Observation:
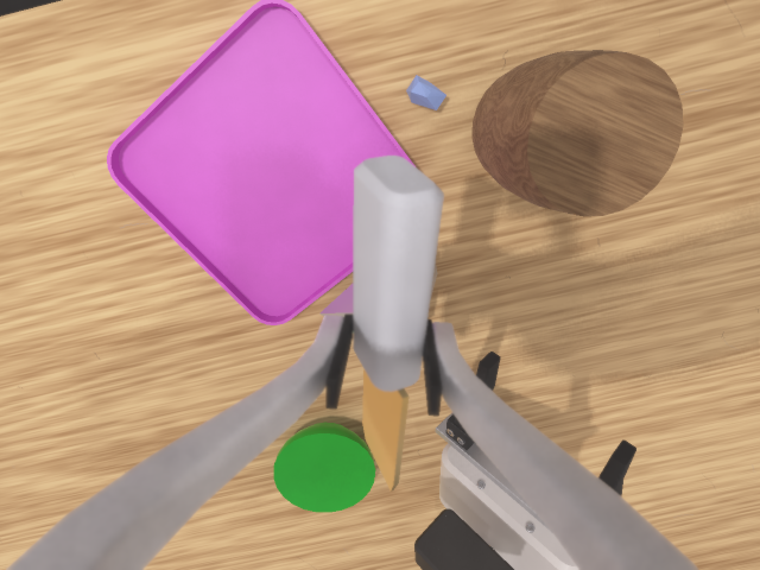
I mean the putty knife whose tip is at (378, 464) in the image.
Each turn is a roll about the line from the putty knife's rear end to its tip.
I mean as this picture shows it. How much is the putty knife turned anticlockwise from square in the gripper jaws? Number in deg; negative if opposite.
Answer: 28
